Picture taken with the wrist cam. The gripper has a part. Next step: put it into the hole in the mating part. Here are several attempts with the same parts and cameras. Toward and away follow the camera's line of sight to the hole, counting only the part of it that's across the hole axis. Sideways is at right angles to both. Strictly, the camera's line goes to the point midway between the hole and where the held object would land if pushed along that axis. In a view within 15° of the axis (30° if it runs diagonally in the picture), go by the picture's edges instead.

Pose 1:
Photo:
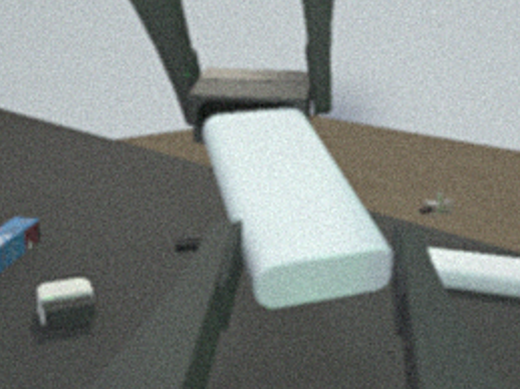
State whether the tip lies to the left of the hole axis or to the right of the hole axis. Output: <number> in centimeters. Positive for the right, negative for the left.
0.27
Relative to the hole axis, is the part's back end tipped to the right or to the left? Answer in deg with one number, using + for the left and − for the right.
-18
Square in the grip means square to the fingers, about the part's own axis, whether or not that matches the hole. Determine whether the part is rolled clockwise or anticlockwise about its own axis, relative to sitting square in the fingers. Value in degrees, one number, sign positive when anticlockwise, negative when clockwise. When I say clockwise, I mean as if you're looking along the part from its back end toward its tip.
0
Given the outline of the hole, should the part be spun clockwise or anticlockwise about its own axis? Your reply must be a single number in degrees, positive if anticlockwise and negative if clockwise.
0
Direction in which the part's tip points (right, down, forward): [-0.31, -0.47, 0.83]
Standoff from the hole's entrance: 0.53 cm

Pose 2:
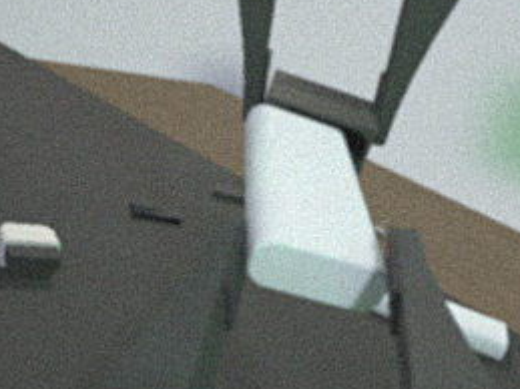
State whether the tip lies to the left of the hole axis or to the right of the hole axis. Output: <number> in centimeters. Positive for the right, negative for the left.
-0.70
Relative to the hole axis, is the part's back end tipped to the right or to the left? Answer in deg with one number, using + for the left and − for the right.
-7
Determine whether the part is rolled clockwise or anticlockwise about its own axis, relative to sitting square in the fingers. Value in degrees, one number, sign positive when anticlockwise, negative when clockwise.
-22
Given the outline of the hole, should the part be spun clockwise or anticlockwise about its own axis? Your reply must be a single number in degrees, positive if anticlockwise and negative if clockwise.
4
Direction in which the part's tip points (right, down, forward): [-0.13, -0.46, 0.88]
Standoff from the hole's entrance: 0.34 cm

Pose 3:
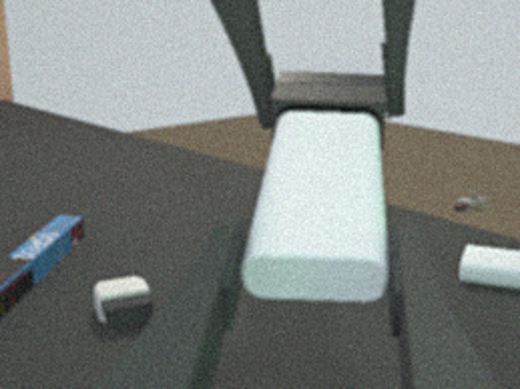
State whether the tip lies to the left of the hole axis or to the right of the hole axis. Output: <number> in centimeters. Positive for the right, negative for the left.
0.00
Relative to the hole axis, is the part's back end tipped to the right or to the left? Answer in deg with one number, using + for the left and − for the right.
0
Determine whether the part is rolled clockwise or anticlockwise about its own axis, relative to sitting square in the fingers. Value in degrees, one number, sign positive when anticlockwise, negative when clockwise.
0
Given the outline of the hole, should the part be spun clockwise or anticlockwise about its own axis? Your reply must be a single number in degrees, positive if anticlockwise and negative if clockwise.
0
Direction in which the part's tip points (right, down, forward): [0.01, -0.47, 0.88]
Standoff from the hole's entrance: 0.46 cm

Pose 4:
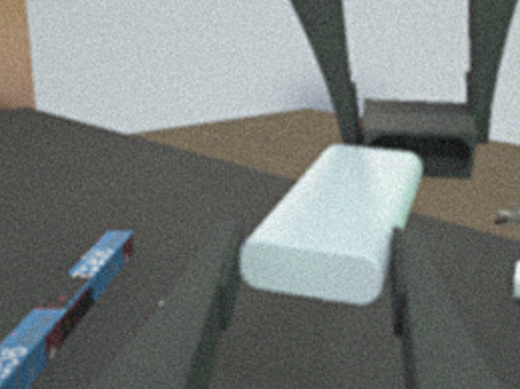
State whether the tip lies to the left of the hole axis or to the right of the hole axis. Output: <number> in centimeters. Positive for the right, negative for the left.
-1.61
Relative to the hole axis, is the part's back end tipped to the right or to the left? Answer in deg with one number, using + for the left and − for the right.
10
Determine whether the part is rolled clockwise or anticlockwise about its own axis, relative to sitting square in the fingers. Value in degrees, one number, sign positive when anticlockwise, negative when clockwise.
-1
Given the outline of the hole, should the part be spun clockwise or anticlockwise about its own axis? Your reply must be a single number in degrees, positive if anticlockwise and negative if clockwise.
0
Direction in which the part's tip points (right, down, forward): [0.21, -0.31, 0.93]
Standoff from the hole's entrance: 0.55 cm

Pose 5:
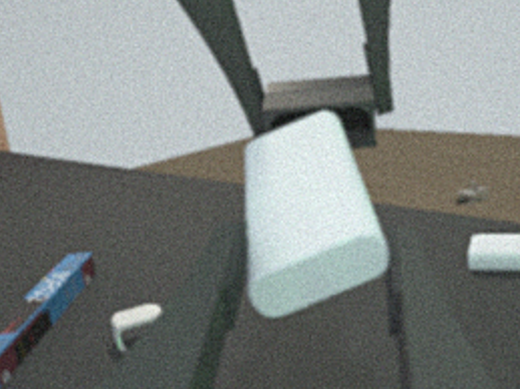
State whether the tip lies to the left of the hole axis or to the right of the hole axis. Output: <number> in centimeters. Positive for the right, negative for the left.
-0.90
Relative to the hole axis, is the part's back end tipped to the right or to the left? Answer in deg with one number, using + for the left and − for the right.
-6
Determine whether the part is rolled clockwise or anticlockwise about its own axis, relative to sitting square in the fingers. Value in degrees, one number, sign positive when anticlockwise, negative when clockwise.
23
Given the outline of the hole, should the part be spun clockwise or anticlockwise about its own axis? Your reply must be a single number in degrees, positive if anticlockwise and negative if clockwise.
-17
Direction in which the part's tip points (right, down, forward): [-0.14, -0.42, 0.90]
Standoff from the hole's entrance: 0.91 cm

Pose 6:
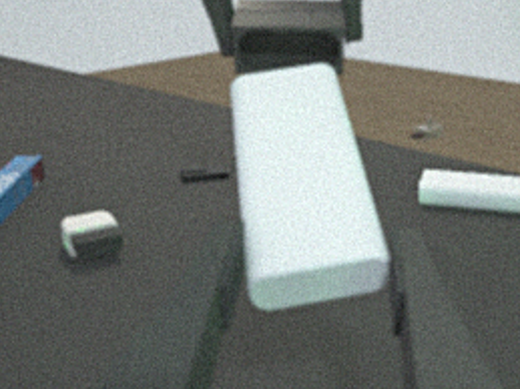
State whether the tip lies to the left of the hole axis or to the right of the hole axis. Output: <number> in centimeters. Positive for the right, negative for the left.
-0.13
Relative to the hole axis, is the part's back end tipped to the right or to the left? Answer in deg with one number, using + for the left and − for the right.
-7
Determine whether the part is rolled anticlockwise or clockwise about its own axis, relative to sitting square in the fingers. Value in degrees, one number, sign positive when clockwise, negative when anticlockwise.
-6
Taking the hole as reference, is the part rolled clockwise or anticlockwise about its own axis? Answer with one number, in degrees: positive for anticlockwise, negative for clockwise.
7
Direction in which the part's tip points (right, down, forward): [-0.17, -0.66, 0.74]
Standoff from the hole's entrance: 2.42 cm

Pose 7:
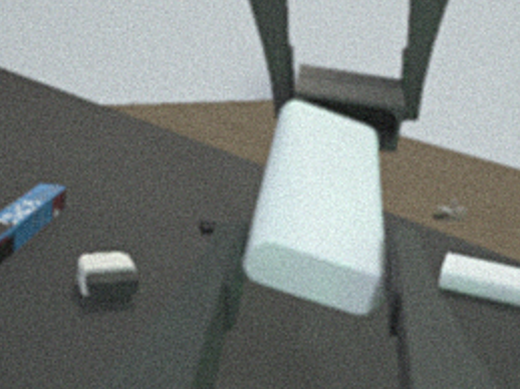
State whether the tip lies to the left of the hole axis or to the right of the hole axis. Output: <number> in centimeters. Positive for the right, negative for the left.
-0.60
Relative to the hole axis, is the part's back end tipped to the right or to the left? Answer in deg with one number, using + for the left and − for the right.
0
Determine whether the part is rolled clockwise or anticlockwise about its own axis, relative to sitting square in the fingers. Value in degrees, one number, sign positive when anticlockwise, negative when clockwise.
-20
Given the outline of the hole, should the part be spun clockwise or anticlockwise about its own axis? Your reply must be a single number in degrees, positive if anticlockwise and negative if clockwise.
13
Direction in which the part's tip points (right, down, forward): [0.01, -0.47, 0.88]
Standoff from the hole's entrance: 0.86 cm

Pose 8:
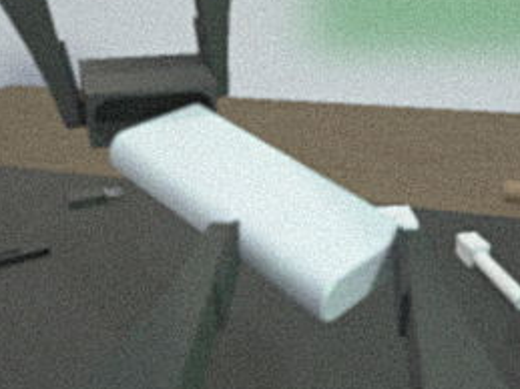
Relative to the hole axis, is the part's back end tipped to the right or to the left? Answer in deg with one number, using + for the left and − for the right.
-24
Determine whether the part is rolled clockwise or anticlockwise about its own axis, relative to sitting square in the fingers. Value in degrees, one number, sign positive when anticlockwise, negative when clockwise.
-4
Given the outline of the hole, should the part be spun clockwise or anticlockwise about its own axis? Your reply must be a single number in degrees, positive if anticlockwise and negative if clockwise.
-3
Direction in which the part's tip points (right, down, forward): [-0.74, -0.42, 0.52]
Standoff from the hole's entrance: 0.71 cm
